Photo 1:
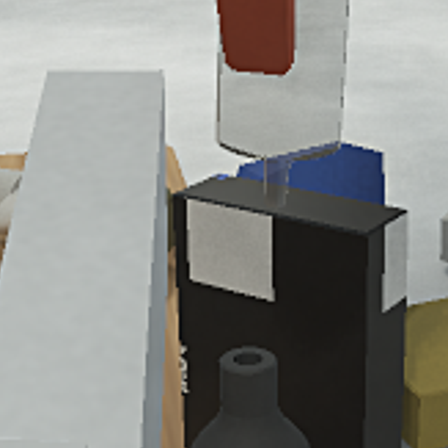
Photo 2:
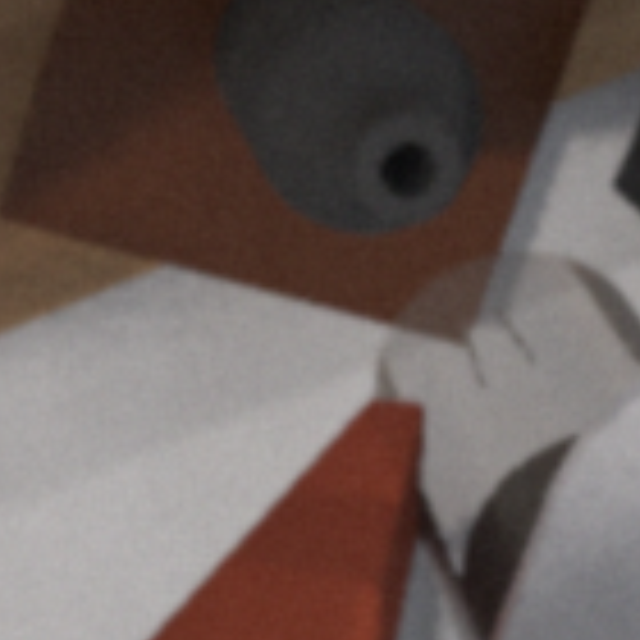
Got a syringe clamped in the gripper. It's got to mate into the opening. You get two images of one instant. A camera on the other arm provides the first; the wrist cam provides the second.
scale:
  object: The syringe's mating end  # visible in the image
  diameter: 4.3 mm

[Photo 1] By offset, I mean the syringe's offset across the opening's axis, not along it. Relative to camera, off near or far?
Near

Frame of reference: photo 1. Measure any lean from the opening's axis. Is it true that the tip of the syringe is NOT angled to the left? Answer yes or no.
no

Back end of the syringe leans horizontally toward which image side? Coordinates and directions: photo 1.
Right

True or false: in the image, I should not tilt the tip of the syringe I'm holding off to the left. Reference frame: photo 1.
True

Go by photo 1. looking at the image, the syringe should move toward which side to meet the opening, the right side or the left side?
the left side

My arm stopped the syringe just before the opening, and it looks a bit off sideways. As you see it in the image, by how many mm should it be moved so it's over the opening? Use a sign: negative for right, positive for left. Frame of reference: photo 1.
+5 mm

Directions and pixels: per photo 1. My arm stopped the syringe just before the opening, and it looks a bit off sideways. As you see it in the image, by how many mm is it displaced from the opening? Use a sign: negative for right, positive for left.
-5 mm

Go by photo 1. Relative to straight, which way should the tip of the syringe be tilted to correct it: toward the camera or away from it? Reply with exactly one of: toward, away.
toward
